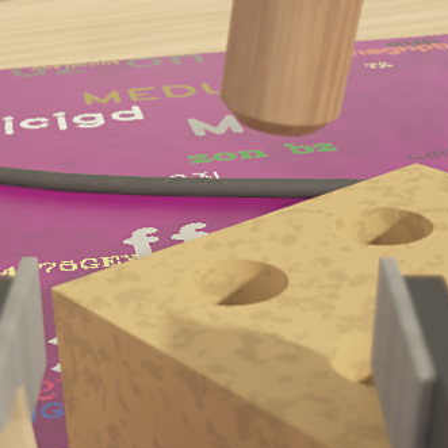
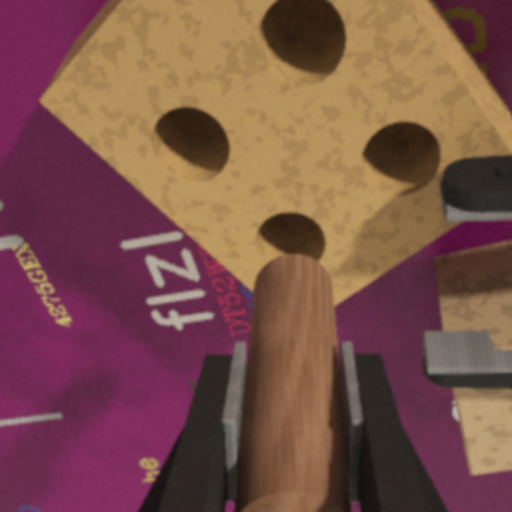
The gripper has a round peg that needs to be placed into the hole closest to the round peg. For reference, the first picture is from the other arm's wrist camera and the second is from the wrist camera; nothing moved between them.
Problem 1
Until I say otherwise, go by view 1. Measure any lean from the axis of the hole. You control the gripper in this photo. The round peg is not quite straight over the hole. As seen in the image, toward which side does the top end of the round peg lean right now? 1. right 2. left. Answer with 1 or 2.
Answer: 1

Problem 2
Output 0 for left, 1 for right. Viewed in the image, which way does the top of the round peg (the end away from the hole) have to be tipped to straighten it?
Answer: 0

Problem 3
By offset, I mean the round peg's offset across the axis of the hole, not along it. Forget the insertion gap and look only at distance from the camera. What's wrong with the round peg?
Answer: Too close to the camera.

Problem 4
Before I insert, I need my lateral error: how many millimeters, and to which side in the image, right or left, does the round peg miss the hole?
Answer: 5.0 mm, right

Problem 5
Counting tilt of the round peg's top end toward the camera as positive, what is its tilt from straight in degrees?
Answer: 3°

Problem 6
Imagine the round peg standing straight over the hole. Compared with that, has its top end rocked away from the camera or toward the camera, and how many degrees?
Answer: Toward the camera, 3 degrees.

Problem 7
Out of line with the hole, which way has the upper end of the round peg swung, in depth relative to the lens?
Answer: Toward the lens
